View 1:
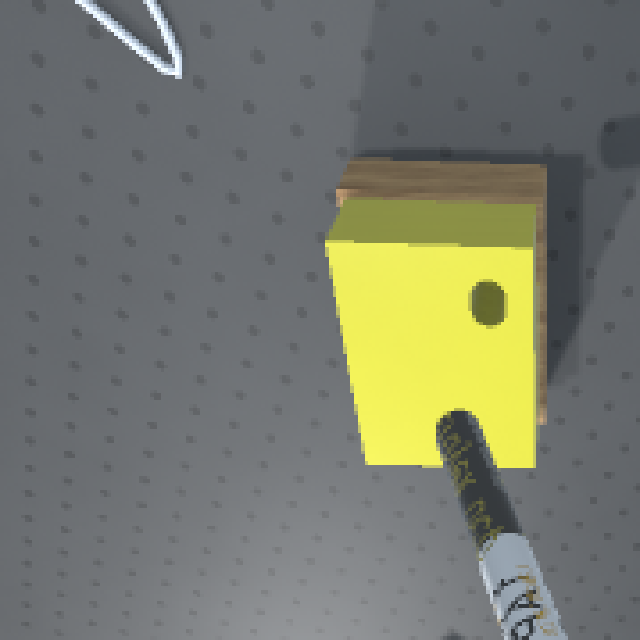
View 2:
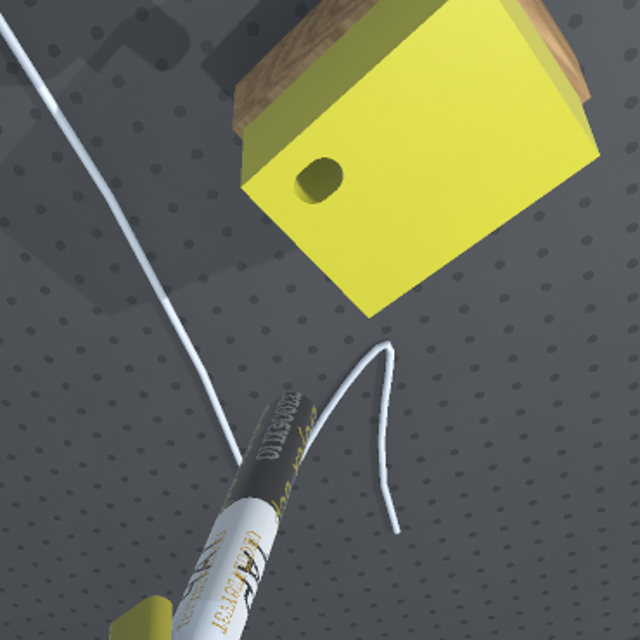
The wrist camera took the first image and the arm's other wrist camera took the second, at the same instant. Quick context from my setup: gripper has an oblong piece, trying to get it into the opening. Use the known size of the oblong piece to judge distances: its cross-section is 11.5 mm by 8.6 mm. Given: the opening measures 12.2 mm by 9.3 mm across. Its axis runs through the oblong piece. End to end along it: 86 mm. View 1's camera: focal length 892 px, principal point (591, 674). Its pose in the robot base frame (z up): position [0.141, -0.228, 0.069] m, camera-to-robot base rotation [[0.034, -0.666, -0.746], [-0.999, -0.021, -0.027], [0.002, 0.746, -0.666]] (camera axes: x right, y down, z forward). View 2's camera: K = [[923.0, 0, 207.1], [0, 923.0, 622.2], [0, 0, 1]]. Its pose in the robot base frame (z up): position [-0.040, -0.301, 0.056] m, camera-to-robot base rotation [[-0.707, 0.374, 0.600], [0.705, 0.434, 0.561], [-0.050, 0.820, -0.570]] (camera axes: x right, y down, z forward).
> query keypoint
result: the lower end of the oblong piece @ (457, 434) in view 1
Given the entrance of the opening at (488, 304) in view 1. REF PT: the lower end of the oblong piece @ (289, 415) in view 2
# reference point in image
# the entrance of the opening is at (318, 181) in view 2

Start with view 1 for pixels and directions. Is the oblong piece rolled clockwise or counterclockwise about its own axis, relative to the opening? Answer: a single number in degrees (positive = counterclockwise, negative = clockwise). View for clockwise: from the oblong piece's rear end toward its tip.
+2.0
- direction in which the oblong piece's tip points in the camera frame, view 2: [0.25, -0.64, 0.72]
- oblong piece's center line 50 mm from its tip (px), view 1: (524, 610)
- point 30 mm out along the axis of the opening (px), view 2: (321, 257)
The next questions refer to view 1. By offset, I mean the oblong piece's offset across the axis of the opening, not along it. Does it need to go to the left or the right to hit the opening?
right
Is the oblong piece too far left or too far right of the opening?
left
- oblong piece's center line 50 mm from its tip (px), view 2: (229, 569)
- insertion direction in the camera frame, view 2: [0.05, -0.82, 0.57]
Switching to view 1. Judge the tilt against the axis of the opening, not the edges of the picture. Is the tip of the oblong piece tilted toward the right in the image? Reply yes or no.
no
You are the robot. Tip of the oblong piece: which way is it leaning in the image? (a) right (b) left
b
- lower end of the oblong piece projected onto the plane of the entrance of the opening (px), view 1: (486, 268)
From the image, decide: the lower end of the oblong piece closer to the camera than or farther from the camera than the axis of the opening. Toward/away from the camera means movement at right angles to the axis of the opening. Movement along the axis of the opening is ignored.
closer
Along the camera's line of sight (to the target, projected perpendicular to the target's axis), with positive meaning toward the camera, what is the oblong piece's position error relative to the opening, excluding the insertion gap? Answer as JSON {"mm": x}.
{"mm": 8.9}
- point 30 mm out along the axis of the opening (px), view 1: (478, 364)
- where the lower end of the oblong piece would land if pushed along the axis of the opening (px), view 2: (289, 206)
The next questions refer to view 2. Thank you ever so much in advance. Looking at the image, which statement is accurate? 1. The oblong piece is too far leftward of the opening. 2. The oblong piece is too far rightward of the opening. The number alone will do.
1
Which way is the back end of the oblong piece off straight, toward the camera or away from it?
Toward the camera, by 14.5°.
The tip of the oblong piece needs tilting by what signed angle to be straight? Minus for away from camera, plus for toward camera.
+14.5°
